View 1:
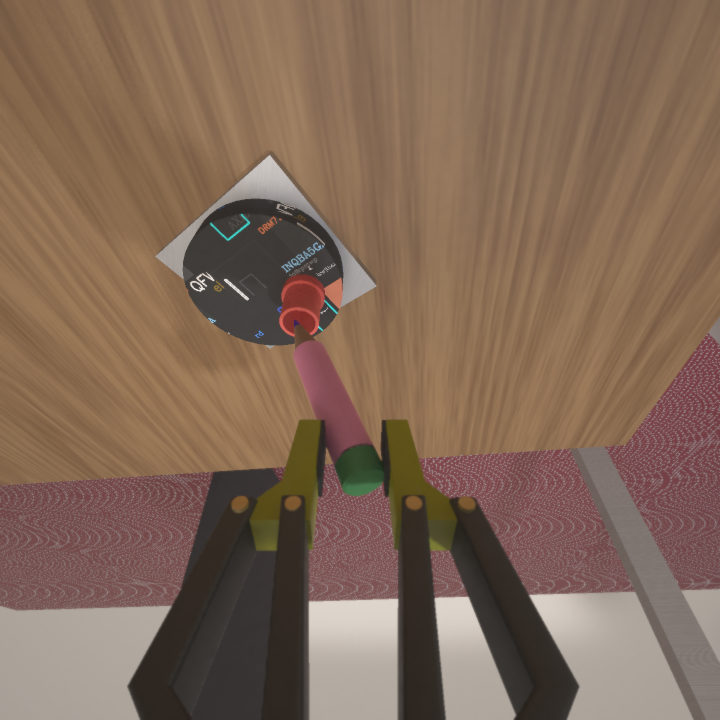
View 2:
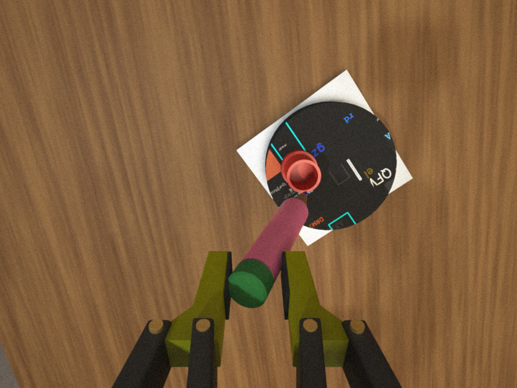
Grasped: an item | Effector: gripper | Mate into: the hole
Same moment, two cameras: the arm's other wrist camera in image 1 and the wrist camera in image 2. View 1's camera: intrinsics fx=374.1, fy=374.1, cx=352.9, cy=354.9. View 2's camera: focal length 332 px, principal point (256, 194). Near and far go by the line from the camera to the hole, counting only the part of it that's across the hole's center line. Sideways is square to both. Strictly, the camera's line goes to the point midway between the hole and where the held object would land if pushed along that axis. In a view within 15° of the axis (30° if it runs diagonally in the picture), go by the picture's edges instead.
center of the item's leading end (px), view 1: (295, 320)
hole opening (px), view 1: (299, 323)
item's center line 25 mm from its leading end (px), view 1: (306, 347)
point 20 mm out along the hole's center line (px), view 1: (295, 346)
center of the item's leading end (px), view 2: (305, 192)
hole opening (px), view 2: (303, 176)
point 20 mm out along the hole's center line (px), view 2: (308, 184)
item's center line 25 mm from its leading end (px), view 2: (296, 207)
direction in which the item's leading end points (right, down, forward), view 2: [0.34, -0.36, 0.87]
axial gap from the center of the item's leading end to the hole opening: 8.3 mm
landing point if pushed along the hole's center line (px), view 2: (304, 188)
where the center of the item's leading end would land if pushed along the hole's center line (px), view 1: (296, 311)
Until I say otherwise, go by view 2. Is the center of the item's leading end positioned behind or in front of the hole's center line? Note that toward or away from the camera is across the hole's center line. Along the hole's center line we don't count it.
behind
